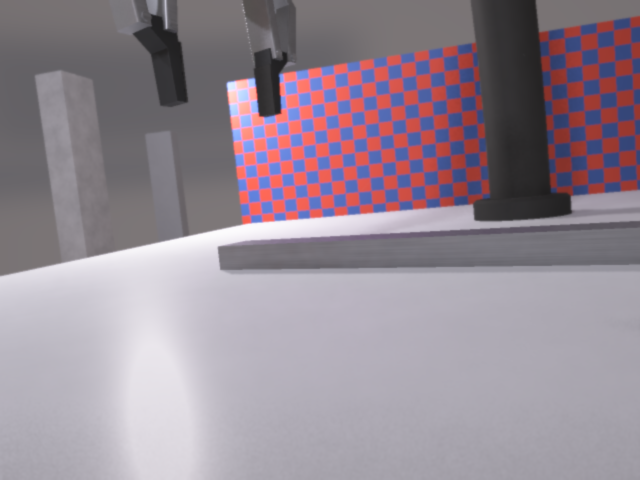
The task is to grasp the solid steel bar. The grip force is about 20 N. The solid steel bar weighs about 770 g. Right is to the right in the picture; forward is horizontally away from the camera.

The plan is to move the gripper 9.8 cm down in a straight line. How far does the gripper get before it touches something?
About 7.9 cm
